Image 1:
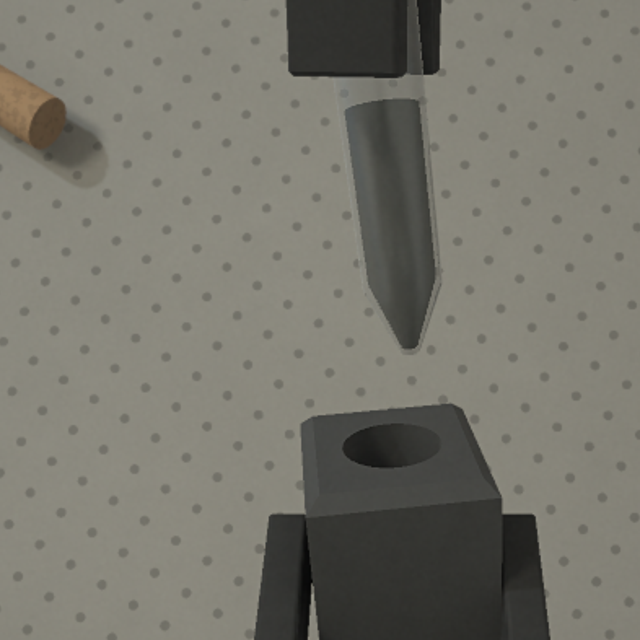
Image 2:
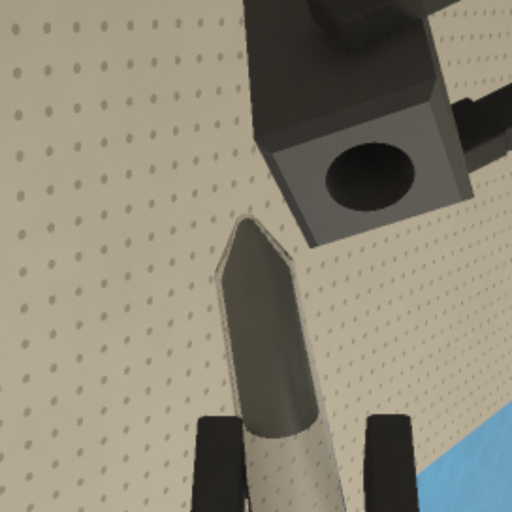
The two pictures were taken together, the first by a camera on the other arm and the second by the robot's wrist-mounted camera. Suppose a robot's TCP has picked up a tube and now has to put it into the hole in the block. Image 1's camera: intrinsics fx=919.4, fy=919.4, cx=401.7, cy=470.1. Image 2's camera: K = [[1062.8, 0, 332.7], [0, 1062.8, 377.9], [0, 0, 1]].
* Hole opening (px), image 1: (392, 444)
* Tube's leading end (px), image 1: (410, 351)
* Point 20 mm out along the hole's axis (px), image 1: (383, 290)
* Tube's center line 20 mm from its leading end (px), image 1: (393, 209)
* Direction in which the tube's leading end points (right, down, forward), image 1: [0.11, 0.84, 0.52]
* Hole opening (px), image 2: (370, 178)
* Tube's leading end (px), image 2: (246, 220)
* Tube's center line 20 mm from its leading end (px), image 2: (266, 334)
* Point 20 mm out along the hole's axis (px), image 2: (388, 281)
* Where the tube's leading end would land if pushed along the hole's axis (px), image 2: (244, 191)
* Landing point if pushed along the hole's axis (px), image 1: (411, 389)
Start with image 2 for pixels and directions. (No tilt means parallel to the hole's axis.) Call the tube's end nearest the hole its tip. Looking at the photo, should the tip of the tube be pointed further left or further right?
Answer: It should be pointed further right.
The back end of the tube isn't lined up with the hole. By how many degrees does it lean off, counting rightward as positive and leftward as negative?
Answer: +4°
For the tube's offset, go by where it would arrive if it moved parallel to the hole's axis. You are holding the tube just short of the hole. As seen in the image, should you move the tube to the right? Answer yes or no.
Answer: Yes
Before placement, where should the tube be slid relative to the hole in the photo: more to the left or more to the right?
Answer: It should be slid more to the right.
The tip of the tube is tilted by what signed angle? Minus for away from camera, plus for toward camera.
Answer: +3°
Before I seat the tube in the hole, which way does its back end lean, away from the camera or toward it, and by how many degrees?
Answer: Away from the camera, by 3 degrees.
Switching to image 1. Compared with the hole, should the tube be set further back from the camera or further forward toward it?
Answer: Further forward
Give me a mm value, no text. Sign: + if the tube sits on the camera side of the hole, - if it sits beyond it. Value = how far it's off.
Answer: -17.5
